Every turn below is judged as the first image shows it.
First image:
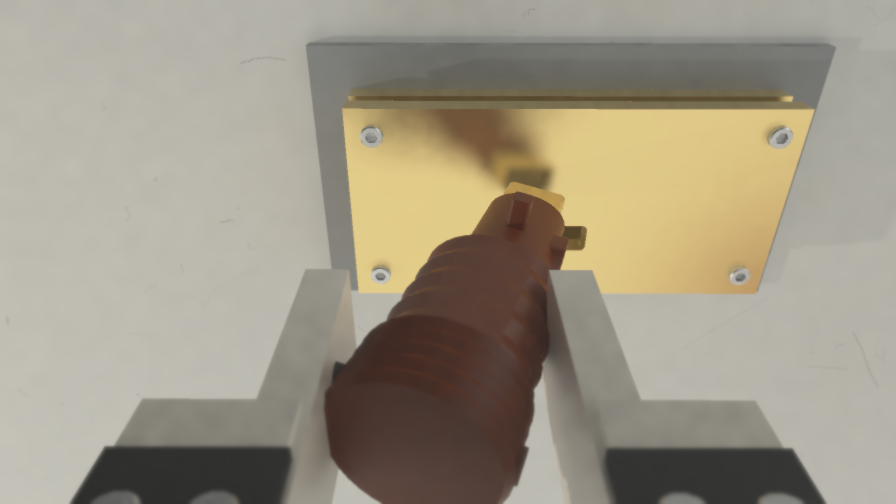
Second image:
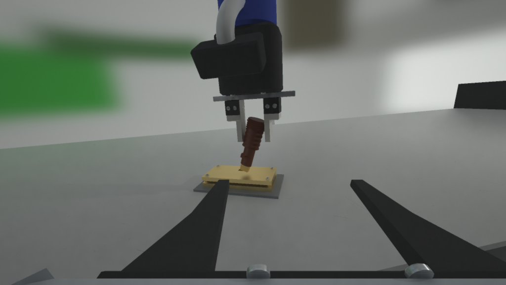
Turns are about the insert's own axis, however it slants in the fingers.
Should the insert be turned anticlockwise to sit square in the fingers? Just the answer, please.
yes
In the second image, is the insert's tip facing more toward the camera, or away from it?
away
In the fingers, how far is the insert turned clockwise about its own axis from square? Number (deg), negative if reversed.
+8.3
